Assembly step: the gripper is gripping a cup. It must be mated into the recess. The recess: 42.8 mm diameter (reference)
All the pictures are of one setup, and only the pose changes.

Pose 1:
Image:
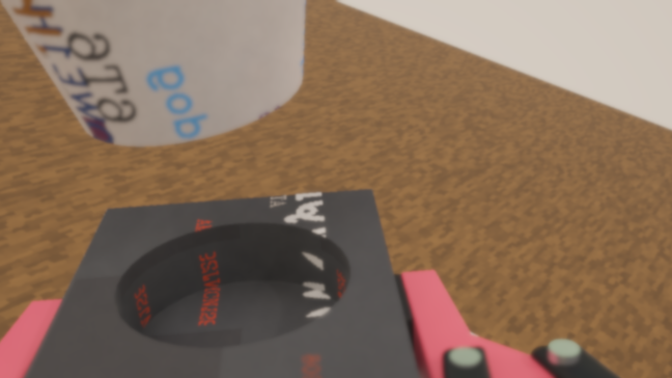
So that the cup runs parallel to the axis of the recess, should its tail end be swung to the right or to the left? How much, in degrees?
right, 6 degrees

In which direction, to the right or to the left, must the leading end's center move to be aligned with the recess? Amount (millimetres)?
right, 2.2 mm

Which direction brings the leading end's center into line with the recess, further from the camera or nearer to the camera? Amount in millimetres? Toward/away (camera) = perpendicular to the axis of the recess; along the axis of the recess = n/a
nearer, 8.5 mm

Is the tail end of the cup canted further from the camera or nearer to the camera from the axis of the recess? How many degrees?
nearer, 4 degrees
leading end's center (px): (193,93)
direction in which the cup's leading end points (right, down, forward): [0.14, 0.80, 0.58]

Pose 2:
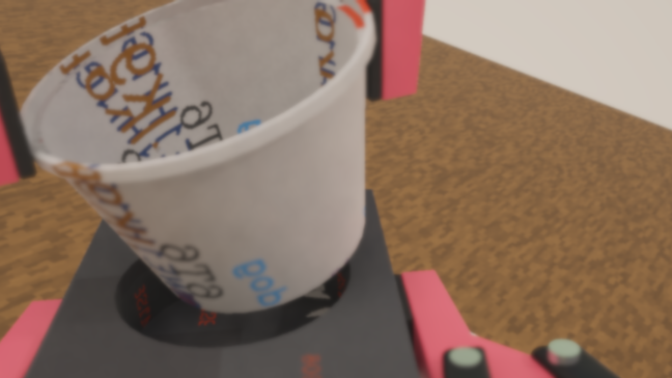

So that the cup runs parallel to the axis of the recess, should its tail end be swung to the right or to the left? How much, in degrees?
right, 12 degrees

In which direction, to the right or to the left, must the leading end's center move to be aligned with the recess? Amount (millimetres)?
left, 6.1 mm

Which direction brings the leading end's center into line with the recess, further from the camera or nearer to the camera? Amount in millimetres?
nearer, 2.2 mm

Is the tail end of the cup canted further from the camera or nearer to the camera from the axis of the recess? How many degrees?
nearer, 10 degrees
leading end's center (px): (262,236)
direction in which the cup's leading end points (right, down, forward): [0.22, 0.73, 0.65]

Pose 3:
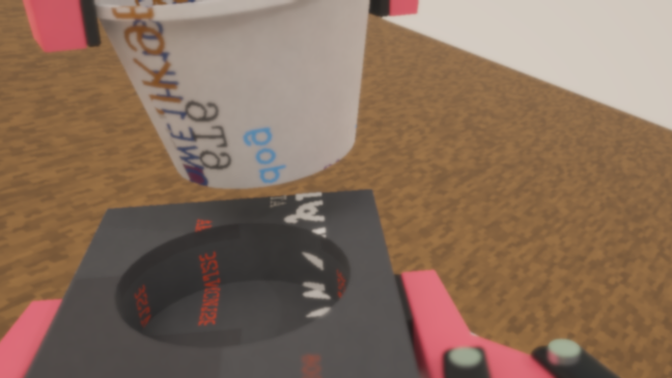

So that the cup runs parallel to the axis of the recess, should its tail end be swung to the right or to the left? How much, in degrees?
right, 4 degrees

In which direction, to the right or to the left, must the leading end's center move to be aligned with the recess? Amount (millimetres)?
left, 9.2 mm

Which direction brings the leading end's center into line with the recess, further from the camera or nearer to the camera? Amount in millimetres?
nearer, 28.8 mm

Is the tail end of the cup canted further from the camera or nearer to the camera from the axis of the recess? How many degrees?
nearer, 1 degree
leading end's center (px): (265,147)
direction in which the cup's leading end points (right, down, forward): [0.12, 0.84, 0.53]

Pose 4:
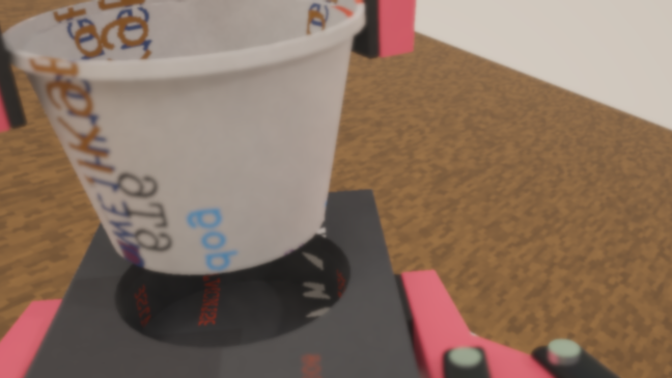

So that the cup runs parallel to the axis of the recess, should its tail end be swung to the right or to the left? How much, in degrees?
0 degrees

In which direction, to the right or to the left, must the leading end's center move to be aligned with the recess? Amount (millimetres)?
right, 1.1 mm

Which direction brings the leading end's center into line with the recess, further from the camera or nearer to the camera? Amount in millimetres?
nearer, 3.7 mm

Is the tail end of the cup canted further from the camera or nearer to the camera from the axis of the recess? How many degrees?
0 degrees
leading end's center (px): (219,219)
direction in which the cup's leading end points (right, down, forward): [0.05, 0.86, 0.50]

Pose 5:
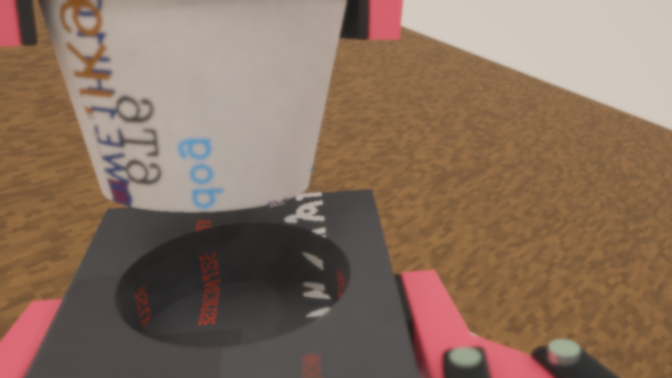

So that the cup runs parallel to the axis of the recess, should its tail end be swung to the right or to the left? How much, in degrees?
left, 5 degrees

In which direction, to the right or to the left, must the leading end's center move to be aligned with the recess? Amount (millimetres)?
right, 2.2 mm

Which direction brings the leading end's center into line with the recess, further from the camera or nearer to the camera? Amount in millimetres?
nearer, 11.8 mm

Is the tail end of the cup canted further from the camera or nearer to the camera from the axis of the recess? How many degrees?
further, 10 degrees
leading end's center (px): (207,184)
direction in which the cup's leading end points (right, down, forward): [-0.01, 0.94, 0.34]

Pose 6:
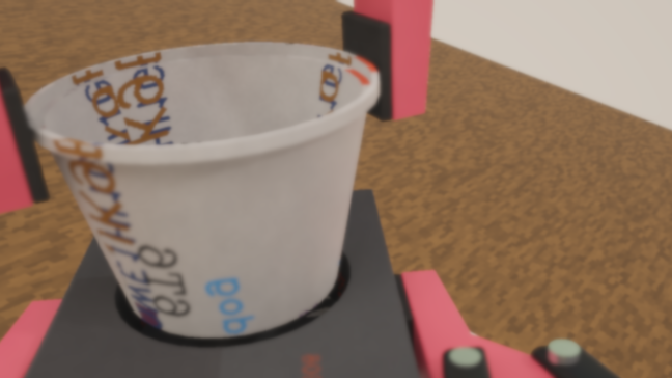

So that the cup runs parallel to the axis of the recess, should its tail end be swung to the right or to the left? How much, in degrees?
0 degrees

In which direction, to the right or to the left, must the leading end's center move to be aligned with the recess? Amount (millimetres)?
0.0 mm

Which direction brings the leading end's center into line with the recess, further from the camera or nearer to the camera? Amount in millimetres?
0.0 mm

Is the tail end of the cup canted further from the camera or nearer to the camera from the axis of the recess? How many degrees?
0 degrees
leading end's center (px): (234,275)
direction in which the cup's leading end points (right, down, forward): [0.05, 0.86, 0.50]

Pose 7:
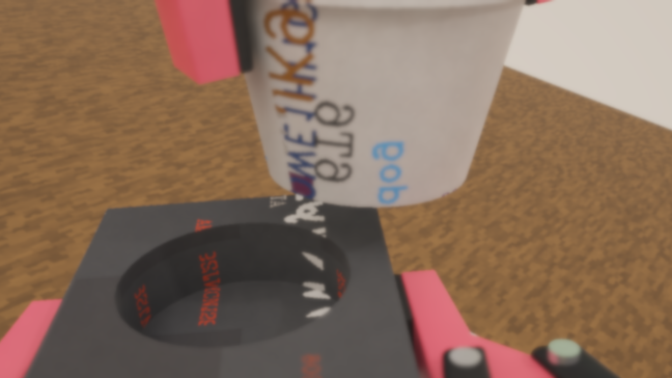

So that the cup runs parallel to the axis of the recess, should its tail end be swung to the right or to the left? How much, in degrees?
left, 4 degrees

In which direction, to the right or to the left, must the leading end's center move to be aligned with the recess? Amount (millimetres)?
left, 26.7 mm

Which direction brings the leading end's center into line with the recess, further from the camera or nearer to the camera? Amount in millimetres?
nearer, 14.2 mm

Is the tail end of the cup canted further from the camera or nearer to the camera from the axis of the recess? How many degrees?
further, 2 degrees
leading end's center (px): (367,167)
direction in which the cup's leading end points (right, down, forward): [-0.01, 0.88, 0.47]

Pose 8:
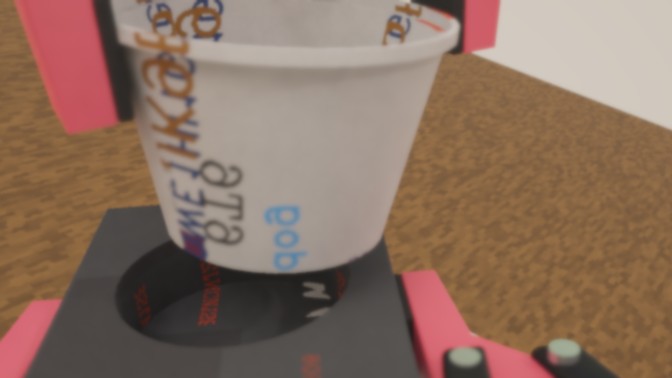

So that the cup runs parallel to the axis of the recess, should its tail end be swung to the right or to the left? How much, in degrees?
left, 7 degrees

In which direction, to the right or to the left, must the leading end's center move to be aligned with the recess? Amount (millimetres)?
left, 8.8 mm

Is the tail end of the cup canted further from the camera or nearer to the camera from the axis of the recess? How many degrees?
further, 1 degree
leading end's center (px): (276,220)
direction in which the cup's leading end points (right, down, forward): [-0.06, 0.88, 0.47]
